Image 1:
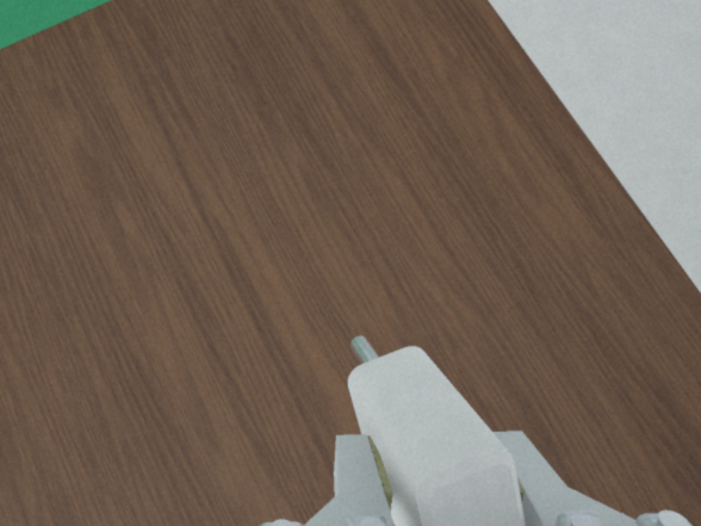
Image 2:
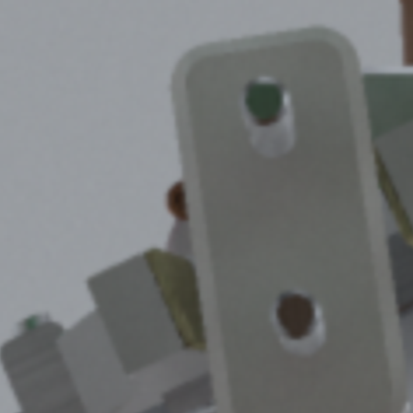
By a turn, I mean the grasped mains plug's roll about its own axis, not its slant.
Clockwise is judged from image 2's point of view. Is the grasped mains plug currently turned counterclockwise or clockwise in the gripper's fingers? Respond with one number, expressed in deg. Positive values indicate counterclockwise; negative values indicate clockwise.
-16

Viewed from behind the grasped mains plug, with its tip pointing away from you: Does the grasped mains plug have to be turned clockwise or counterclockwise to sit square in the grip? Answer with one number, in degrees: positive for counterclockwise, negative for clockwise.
-16
